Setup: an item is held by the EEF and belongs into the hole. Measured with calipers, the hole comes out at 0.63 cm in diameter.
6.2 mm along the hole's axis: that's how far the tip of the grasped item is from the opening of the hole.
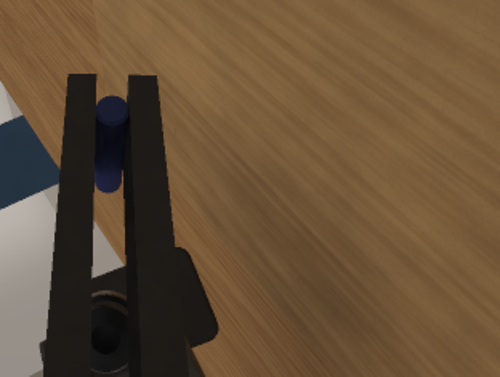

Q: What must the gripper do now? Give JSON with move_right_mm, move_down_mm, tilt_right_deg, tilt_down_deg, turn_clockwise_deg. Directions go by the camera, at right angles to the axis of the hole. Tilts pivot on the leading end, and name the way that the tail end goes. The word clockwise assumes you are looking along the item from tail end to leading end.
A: {"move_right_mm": -1.0, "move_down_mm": 33.3, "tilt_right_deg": -3, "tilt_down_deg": 16, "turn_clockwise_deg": 0}
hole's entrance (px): (105, 339)
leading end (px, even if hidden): (107, 181)
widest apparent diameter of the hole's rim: 30 px
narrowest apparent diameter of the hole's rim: 29 px
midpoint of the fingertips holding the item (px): (110, 121)
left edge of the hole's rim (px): (90, 339)
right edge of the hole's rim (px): (119, 339)
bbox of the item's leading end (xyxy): [96, 170, 119, 191]
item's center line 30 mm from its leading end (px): (111, 118)
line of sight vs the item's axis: 21°
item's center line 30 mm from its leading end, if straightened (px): (104, 166)
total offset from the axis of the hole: 33.3 mm
